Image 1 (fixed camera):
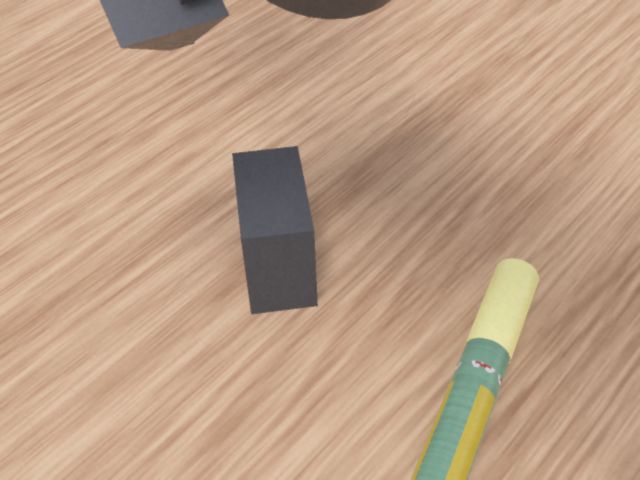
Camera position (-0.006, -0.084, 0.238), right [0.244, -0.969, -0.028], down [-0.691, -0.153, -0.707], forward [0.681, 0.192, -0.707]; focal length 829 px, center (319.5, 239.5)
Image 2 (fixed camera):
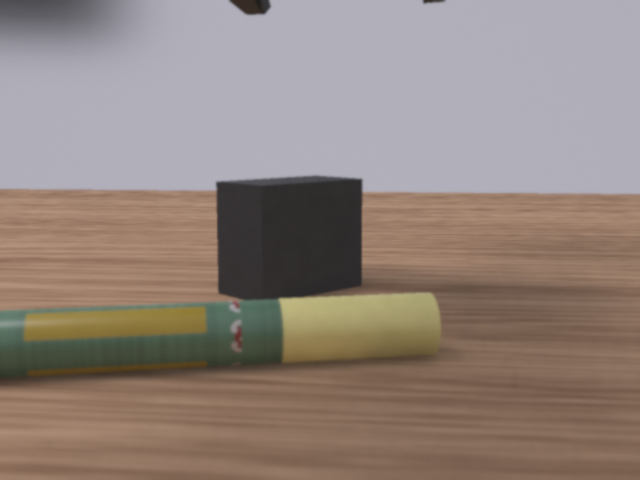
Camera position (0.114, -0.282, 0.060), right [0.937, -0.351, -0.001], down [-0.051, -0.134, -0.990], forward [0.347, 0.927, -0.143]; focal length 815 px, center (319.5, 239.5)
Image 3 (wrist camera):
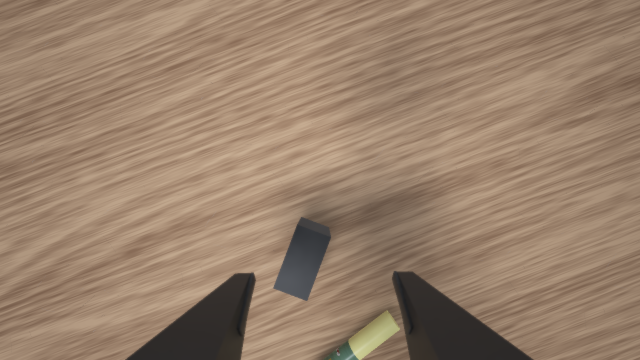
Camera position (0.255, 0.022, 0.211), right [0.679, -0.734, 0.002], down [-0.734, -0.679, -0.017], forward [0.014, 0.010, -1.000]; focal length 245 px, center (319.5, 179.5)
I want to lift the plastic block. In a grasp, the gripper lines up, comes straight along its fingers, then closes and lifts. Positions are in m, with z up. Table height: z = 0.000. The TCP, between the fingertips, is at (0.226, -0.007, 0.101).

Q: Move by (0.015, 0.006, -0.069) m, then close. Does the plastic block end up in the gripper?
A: No.
